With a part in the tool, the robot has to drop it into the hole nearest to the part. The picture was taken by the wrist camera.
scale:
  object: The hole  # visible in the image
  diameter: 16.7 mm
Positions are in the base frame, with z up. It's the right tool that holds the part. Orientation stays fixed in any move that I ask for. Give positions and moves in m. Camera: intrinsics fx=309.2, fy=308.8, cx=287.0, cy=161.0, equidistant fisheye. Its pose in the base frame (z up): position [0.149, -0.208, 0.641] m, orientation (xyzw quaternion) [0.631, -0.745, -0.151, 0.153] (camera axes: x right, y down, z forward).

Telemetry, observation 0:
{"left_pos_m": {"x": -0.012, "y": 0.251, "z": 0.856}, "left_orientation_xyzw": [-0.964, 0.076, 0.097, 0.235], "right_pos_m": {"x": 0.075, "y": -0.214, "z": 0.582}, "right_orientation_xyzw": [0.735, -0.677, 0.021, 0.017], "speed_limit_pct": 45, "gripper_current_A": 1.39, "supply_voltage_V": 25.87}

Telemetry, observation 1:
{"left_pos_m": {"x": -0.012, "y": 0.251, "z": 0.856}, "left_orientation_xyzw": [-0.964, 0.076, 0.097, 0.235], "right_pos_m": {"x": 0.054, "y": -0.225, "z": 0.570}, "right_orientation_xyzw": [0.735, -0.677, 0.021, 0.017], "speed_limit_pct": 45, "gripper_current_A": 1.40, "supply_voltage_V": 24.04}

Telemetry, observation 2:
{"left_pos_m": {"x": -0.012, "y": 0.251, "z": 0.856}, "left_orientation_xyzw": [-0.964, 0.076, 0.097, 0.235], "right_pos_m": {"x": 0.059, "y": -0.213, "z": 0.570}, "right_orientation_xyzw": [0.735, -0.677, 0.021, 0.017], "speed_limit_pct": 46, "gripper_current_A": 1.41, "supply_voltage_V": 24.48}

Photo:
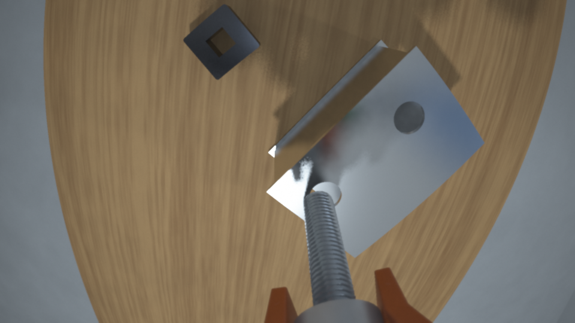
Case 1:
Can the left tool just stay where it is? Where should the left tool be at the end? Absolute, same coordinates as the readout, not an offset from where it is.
{"x": -0.012, "y": 0.251, "z": 0.856}
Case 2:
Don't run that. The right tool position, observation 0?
{"x": 0.075, "y": -0.214, "z": 0.582}
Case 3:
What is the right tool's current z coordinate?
0.570 m
